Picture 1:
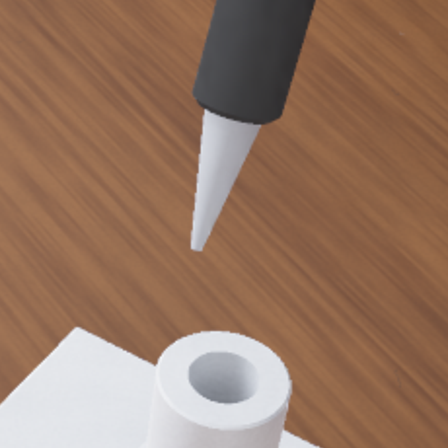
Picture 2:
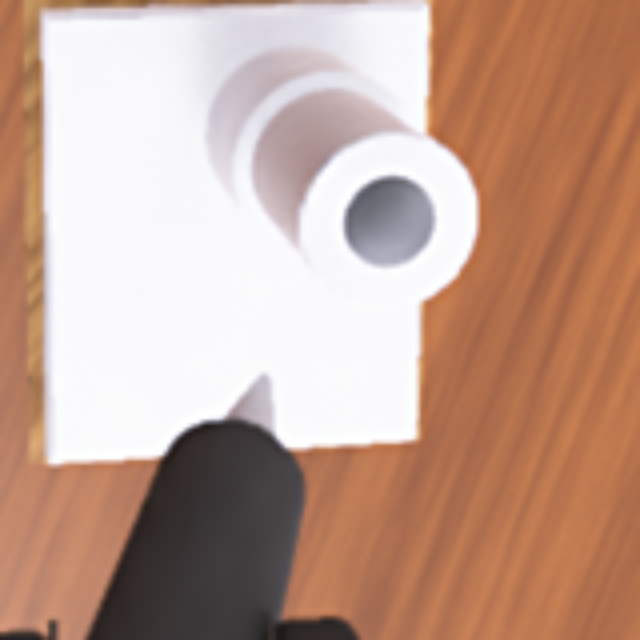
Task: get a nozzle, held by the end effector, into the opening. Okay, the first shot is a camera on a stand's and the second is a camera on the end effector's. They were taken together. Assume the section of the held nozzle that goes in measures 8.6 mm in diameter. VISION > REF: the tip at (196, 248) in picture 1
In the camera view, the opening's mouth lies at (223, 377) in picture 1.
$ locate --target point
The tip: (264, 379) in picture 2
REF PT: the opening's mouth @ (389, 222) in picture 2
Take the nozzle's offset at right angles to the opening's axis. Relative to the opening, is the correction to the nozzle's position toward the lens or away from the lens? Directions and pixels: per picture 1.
Toward the lens
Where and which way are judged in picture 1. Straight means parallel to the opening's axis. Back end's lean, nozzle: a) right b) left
a
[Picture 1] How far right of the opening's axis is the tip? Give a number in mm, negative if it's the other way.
-6.8
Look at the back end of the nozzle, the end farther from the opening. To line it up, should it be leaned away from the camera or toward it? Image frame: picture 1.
Toward it
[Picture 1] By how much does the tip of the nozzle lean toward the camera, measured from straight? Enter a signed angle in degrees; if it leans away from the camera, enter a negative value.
20°
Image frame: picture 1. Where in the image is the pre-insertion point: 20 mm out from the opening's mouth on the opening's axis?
(242, 271)
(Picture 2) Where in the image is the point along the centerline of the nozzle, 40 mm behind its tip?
(196, 597)
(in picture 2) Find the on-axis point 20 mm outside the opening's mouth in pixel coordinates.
(459, 285)
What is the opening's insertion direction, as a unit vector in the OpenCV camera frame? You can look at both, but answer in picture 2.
[-0.13, -0.17, 0.98]
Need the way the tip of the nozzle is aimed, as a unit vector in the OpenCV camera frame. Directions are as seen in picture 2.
[0.23, -0.20, 0.95]
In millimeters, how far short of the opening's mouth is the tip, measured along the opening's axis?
6.4 mm
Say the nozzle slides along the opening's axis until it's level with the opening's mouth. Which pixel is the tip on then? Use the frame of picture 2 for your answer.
(249, 356)
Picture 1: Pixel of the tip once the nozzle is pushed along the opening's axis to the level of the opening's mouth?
(191, 280)
